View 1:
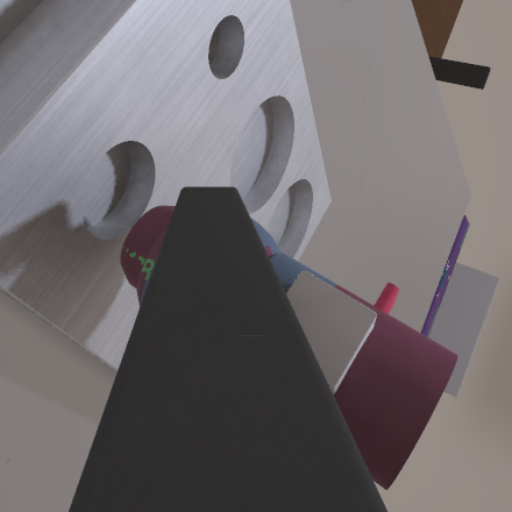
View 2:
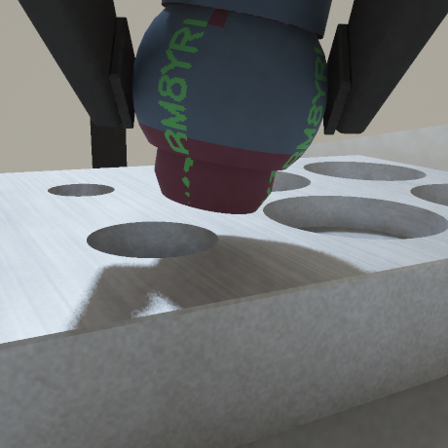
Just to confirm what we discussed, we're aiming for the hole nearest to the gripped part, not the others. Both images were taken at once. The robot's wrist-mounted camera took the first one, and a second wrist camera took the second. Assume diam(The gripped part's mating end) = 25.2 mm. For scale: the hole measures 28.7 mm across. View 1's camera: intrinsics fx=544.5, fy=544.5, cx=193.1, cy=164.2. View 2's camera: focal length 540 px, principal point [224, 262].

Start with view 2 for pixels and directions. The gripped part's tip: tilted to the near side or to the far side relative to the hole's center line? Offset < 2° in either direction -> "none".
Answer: none

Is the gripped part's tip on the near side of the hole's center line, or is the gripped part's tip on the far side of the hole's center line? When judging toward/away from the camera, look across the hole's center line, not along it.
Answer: Near side

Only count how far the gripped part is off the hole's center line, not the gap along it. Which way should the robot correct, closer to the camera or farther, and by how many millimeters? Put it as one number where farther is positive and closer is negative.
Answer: +1.2 mm

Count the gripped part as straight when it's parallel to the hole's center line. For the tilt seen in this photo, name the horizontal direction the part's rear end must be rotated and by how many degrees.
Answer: Left, 9°

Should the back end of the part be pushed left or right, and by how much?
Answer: Left, 9°
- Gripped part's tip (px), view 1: [146, 238]
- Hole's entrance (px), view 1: [121, 190]
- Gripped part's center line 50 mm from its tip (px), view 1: [304, 342]
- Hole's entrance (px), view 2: [153, 237]
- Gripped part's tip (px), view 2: [209, 199]
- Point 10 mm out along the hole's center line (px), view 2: [152, 192]
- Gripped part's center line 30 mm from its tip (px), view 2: [237, 52]
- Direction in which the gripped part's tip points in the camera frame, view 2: [-0.19, 0.93, 0.32]
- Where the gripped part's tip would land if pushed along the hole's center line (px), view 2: [208, 239]
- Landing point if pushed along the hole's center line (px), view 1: [123, 227]
